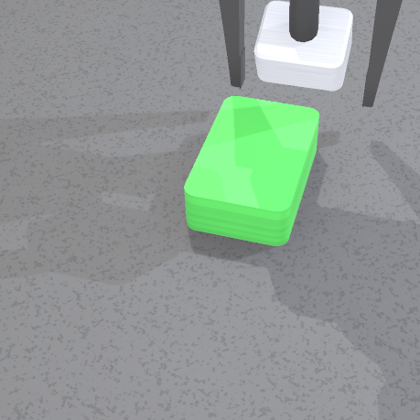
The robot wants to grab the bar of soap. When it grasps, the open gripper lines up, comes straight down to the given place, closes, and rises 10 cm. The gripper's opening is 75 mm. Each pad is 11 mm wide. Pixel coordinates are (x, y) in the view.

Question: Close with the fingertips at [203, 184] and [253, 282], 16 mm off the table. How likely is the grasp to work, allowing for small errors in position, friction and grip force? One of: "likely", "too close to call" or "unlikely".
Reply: unlikely
